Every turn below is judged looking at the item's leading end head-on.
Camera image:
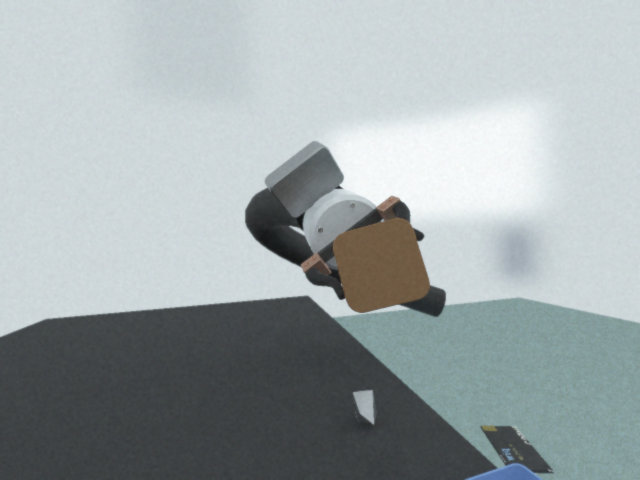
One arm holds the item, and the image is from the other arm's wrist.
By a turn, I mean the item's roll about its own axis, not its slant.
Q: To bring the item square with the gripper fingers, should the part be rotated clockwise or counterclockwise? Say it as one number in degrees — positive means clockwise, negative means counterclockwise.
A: -23

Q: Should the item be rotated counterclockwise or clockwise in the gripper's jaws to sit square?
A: counterclockwise
